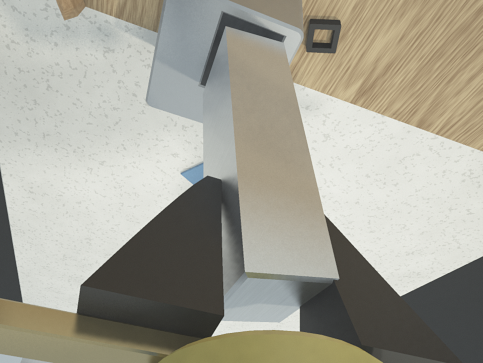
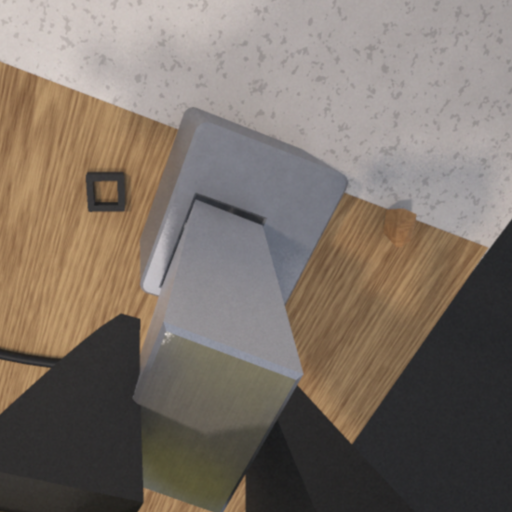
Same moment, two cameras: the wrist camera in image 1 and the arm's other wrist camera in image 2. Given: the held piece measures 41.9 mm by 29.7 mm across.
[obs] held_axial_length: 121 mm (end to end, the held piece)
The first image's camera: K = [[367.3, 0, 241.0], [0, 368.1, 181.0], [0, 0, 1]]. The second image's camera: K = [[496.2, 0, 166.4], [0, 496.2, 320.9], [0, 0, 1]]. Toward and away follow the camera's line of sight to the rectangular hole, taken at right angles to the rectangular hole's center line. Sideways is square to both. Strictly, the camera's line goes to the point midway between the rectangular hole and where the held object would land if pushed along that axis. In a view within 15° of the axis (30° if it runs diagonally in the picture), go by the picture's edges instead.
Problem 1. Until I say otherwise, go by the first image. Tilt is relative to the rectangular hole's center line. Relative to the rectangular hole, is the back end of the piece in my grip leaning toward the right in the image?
Yes

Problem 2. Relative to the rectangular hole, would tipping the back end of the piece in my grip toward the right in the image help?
No

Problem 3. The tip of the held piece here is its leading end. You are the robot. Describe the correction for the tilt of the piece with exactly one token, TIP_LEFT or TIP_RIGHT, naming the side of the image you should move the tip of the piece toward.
TIP_RIGHT

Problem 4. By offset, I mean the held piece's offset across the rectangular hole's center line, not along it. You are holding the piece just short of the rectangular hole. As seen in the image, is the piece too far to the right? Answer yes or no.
Yes

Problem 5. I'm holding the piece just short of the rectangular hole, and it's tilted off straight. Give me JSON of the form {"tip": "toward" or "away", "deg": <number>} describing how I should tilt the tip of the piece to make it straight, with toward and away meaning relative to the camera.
{"tip": "away", "deg": 2}
